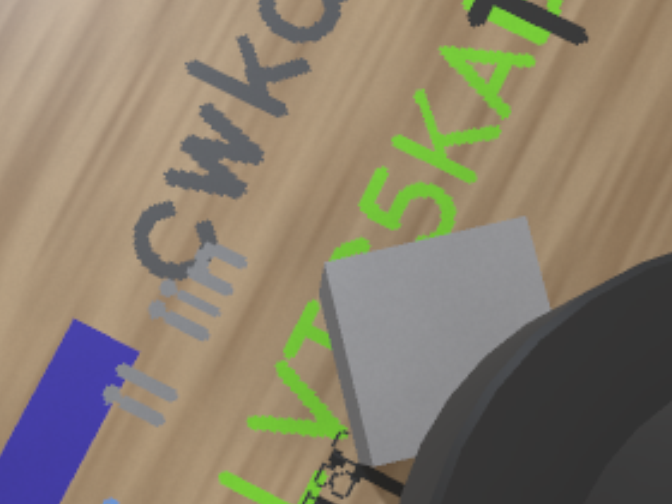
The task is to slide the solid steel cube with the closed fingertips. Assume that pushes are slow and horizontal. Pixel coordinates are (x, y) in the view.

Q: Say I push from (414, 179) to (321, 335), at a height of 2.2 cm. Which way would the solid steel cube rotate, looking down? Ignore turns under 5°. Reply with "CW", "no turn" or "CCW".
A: CCW
